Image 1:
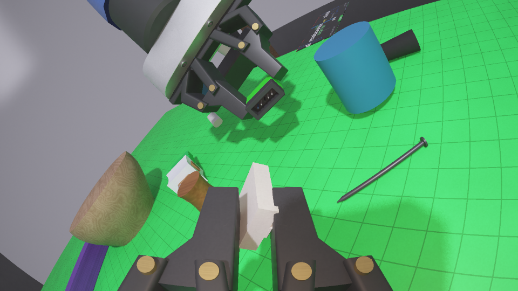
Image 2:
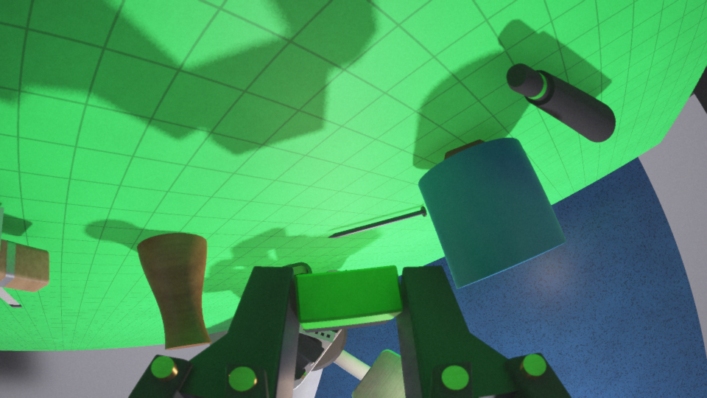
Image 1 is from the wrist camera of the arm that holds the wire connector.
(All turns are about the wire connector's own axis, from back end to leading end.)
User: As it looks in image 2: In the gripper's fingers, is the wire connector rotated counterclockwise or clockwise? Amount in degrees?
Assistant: Counterclockwise, 18.7 degrees
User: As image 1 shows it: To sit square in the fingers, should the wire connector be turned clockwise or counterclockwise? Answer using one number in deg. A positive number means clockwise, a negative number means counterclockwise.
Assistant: -18.7
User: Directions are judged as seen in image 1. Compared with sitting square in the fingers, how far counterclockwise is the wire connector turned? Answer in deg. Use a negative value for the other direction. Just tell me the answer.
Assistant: -18.7
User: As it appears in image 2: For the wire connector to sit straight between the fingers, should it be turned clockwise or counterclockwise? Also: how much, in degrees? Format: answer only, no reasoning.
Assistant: Clockwise, 18.7 degrees
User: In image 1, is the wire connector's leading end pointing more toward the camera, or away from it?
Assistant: Away
